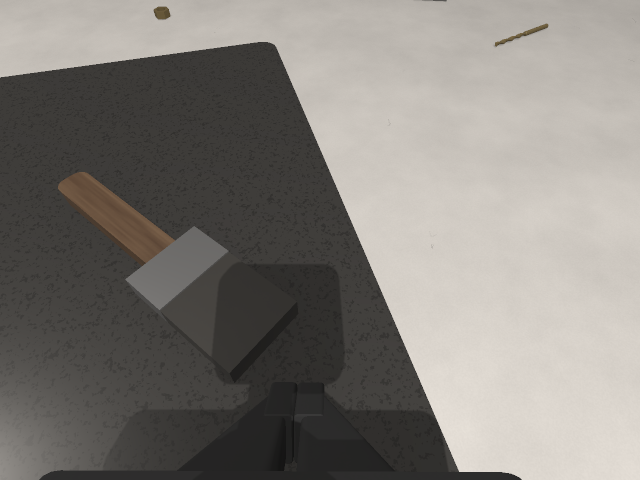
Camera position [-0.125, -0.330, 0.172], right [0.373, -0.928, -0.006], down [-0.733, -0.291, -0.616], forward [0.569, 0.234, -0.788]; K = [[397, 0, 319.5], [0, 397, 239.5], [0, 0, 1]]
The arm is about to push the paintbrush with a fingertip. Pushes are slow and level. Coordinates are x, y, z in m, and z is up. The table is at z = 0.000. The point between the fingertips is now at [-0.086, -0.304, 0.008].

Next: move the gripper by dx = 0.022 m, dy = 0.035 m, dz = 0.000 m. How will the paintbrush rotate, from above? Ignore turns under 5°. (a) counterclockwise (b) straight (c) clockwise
b

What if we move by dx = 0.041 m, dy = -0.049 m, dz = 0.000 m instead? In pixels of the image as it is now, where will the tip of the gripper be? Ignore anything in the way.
[442, 354]
